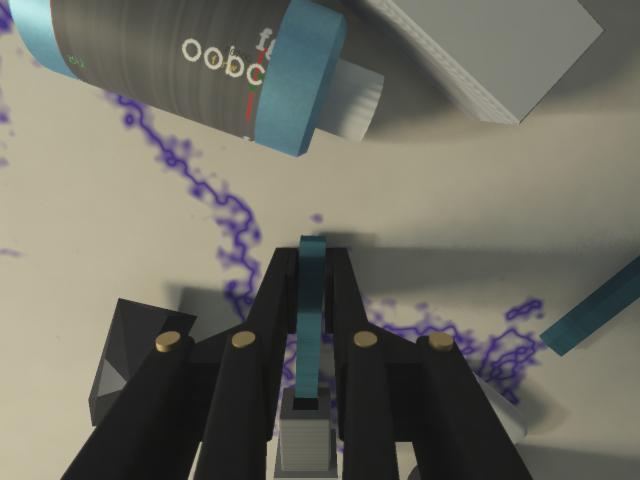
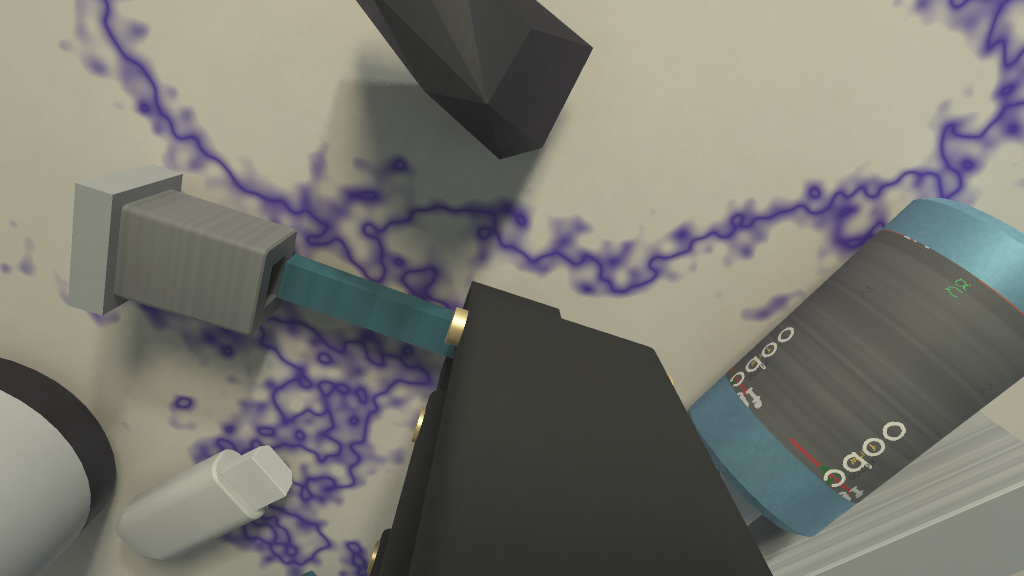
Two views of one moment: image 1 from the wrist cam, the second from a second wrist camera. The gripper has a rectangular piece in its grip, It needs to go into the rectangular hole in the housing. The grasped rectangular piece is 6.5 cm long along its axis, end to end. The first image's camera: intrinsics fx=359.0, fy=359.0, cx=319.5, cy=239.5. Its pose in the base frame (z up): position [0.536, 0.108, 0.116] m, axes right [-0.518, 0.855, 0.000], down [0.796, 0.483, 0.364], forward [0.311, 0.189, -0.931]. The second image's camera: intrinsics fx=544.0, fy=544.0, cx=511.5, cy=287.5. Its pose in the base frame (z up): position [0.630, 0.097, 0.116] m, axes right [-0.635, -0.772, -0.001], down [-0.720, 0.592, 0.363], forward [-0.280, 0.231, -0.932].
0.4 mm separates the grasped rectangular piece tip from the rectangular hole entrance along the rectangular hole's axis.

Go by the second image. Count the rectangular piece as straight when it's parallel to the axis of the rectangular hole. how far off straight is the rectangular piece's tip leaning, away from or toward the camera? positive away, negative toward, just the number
-2°

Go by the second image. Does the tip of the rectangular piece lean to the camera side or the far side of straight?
It leans to the camera side, by 2°.

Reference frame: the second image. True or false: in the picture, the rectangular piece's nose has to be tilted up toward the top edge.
False

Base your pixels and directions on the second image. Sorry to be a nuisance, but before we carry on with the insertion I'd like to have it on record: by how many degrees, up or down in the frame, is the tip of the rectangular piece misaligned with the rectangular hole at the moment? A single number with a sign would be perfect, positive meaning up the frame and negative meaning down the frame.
+2°

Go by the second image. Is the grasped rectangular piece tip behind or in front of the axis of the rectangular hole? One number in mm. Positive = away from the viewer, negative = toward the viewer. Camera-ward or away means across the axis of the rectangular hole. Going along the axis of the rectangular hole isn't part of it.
4.0

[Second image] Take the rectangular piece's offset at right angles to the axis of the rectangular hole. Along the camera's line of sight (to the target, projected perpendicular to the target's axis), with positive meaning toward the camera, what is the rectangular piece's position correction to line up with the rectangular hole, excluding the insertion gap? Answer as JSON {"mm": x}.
{"mm": 4.0}

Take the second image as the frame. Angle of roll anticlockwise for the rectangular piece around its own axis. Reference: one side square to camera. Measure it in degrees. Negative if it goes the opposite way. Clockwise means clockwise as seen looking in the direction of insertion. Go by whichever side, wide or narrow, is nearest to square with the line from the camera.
27
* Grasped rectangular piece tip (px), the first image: (306, 392)
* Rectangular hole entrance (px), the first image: (305, 402)
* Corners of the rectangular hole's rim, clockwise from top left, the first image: (293, 395), (318, 395), (318, 409), (292, 409)
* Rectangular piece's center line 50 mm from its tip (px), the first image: (311, 278)
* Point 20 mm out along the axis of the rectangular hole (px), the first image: (304, 360)
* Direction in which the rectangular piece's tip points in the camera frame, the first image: [-0.05, 0.93, 0.36]
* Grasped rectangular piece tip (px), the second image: (285, 274)
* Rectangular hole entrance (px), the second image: (275, 281)
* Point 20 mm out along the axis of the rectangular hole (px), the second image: (369, 310)
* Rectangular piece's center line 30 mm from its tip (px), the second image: (418, 322)
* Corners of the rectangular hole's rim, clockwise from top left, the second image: (272, 266), (285, 255), (277, 295), (263, 308)
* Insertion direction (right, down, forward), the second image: [-0.94, -0.31, -0.12]
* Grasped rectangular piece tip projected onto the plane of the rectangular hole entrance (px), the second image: (283, 274)
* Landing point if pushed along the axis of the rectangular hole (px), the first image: (306, 393)

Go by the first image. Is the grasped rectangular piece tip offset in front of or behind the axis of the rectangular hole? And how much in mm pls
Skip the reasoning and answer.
Behind, 4.5 mm
